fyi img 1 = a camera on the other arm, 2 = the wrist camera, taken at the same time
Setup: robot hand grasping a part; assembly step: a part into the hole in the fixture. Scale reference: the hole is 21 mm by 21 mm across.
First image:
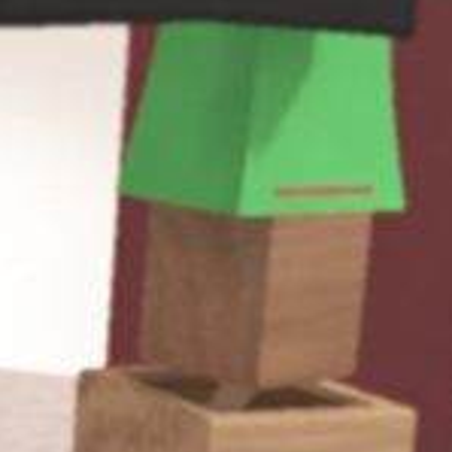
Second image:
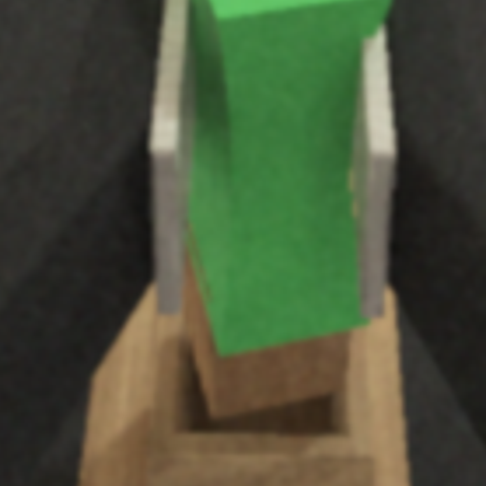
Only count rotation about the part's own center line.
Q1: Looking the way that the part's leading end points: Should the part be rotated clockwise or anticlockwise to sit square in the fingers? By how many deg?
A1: Clockwise, 16°
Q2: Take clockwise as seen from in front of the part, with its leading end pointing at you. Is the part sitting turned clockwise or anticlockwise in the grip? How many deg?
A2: Clockwise, 16°
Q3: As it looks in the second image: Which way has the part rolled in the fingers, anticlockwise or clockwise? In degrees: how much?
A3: Anticlockwise, 16°
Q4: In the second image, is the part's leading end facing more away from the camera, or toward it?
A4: Away
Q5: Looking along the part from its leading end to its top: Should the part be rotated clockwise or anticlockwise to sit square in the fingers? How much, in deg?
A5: Anticlockwise, 16°
